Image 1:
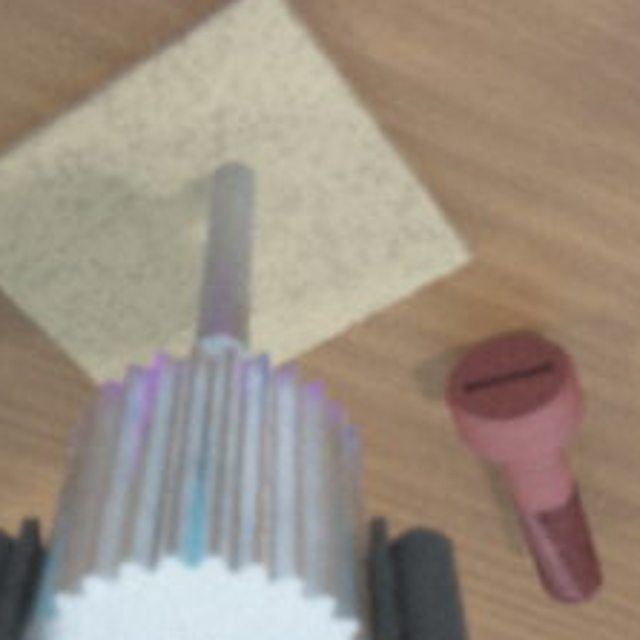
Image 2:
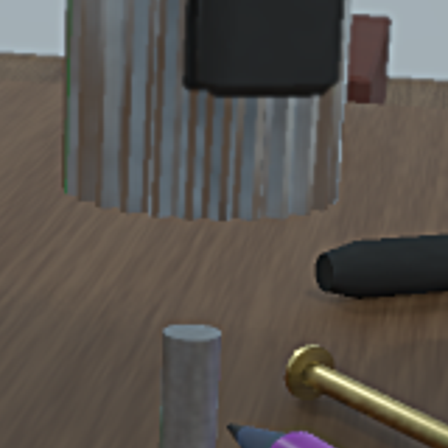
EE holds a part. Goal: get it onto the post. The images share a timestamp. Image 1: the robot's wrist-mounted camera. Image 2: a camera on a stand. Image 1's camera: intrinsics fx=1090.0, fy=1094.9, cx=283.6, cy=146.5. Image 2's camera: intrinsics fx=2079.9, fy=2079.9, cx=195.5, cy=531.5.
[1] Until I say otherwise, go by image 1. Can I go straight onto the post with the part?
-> Yes. It's lined up and straight, so push it straight on.
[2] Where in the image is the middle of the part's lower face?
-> (216, 459)
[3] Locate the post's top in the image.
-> (220, 358)
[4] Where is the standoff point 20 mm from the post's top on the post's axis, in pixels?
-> (208, 507)
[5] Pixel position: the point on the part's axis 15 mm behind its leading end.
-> (205, 595)
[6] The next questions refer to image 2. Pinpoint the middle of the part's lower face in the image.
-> (199, 190)
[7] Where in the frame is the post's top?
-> (192, 332)
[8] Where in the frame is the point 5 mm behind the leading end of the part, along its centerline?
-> (202, 139)
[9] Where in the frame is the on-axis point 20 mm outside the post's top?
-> (200, 130)
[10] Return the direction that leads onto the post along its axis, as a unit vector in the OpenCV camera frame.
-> [-0.04, 0.93, 0.37]
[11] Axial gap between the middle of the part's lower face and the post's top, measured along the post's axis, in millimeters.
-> 14 mm
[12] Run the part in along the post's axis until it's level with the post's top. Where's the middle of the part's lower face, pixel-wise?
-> (193, 333)
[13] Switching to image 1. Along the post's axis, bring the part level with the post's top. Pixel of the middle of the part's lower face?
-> (224, 358)
